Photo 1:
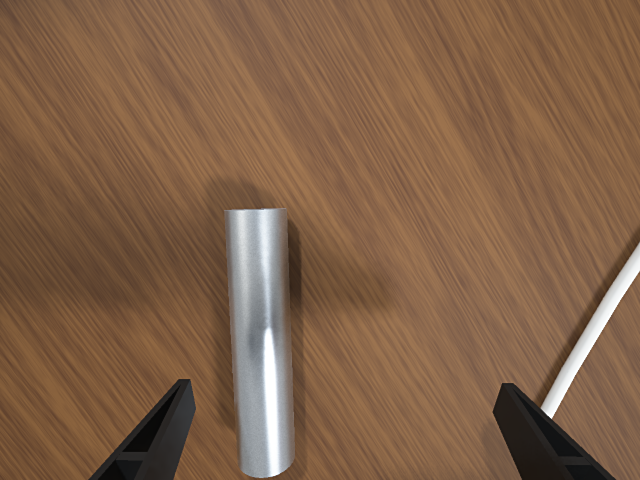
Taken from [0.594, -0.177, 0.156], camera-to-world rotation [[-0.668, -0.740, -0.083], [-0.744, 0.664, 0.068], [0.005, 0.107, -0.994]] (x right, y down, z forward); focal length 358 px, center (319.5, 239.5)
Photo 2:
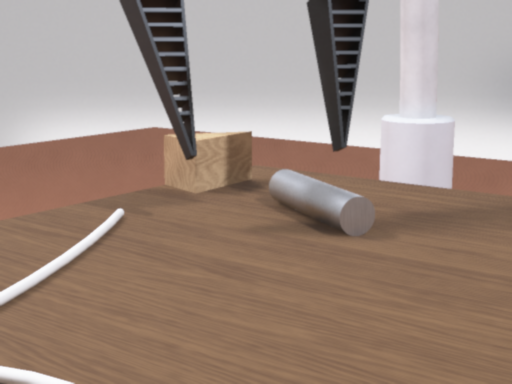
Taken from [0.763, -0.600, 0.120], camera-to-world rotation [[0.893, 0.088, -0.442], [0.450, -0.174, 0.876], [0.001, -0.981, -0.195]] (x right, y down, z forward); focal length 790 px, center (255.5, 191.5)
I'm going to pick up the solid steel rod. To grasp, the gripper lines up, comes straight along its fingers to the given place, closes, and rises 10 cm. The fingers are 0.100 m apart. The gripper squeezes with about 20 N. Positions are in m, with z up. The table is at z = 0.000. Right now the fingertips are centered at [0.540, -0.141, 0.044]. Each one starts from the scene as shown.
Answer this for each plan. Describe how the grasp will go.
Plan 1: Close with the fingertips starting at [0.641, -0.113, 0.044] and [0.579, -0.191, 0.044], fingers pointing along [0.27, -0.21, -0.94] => The fingers miss it, and close on air.
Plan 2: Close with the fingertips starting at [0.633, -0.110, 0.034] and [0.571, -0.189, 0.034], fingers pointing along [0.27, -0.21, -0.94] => The fingers miss it, and close on air.
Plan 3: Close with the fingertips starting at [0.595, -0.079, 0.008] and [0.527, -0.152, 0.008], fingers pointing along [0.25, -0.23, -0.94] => It's held firmly, and lifts cleanly.
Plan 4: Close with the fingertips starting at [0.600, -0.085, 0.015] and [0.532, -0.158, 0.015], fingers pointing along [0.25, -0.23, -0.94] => It's held firmly, and lifts cleanly.
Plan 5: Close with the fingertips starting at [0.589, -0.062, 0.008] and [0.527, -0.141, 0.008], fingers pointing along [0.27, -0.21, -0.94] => It's held firmly, and lifts cleanly.
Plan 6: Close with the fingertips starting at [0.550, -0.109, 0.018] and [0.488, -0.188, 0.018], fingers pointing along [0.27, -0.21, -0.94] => A finger hits the solid steel rod on the way in.
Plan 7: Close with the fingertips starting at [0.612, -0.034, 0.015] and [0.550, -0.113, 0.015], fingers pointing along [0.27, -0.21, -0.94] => A finger hits the solid steel rod on the way in.
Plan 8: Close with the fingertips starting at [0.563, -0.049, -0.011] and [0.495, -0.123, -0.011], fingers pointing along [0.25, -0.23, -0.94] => A finger hits the table on the way in.
